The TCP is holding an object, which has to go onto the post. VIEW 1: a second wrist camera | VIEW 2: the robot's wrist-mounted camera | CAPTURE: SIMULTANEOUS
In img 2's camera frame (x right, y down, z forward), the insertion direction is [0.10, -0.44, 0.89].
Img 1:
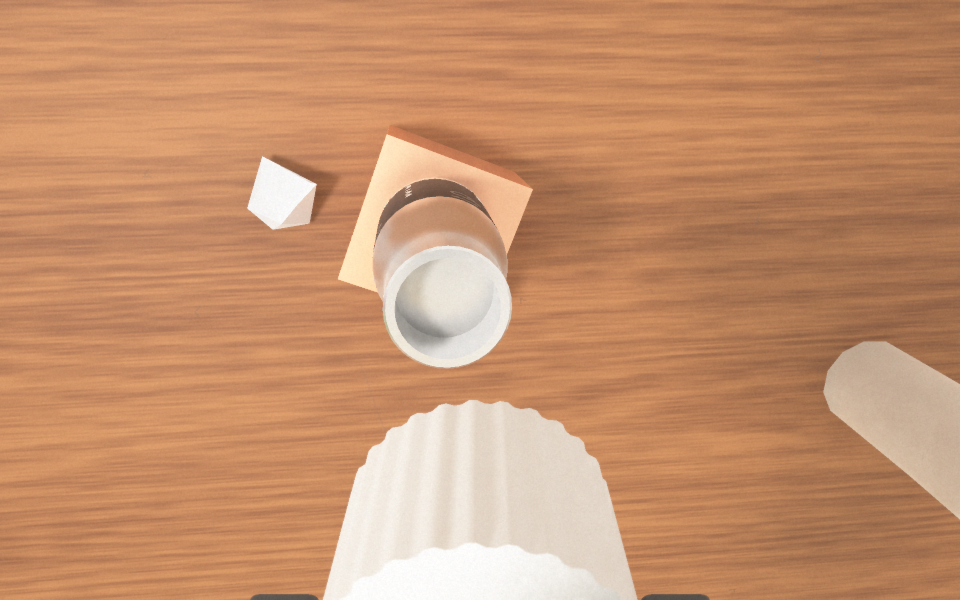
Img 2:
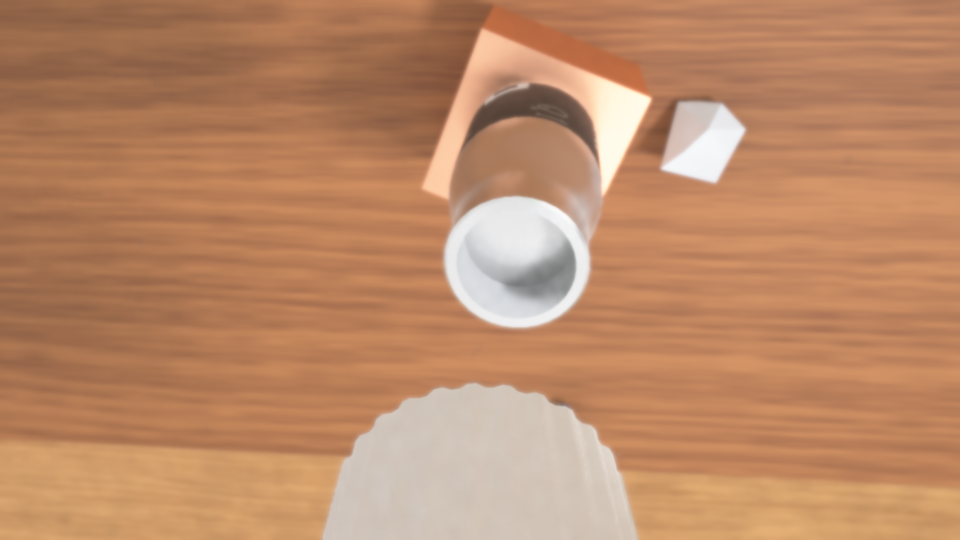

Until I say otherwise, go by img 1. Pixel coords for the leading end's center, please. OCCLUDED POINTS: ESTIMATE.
(479, 513)
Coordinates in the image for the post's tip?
(448, 309)
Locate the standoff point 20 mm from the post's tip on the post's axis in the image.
(452, 334)
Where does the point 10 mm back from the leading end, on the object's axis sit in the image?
(479, 557)
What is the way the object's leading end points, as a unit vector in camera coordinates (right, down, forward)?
[0.00, -0.37, 0.93]
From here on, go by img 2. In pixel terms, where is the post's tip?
(516, 266)
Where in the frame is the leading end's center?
(480, 510)
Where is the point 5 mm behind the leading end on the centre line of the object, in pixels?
(480, 533)
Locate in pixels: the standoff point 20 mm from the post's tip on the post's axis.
(510, 305)
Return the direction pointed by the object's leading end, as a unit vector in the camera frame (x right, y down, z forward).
[0.00, -0.37, 0.93]
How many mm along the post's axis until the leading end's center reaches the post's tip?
89.7 mm
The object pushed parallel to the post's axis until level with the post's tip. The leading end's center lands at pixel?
(516, 248)
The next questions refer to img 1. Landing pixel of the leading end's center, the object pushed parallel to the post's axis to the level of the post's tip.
(448, 326)
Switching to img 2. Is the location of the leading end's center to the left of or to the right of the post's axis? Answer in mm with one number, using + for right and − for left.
-0.6
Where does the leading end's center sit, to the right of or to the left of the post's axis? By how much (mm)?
0.6 mm left
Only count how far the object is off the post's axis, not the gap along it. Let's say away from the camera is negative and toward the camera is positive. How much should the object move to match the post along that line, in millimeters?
-4.8 mm
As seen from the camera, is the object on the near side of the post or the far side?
near
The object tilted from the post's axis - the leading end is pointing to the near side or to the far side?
far side
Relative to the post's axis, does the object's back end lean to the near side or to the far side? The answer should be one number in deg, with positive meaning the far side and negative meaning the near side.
-5
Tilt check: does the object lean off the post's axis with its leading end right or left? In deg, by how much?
5 degrees left
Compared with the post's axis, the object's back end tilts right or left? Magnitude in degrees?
5 degrees right
